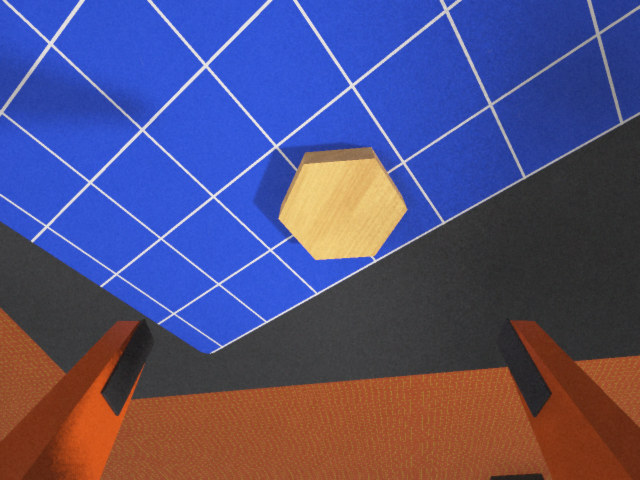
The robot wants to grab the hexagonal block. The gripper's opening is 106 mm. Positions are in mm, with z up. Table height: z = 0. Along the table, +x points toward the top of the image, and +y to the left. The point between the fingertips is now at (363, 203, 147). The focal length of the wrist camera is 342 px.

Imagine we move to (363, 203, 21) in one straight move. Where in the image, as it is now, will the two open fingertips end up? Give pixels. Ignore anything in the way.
(236, 165) and (411, 164)

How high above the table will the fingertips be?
21 mm

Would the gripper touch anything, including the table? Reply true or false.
false

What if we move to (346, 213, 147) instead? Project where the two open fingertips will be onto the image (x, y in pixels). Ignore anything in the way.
(135, 363) and (454, 364)

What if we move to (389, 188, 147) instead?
(177, 263) and (589, 262)
